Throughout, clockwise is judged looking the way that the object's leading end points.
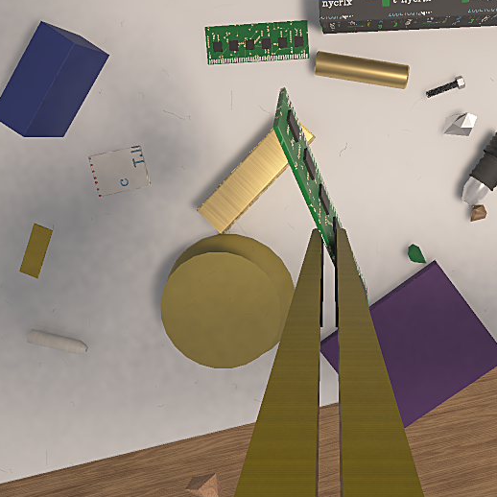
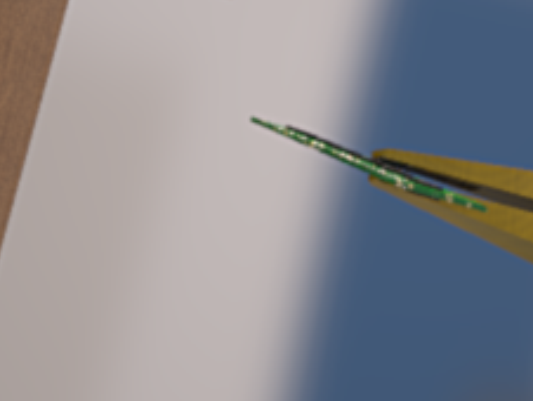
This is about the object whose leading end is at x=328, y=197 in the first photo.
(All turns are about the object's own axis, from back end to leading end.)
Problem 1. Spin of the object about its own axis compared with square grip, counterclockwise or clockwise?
Counterclockwise
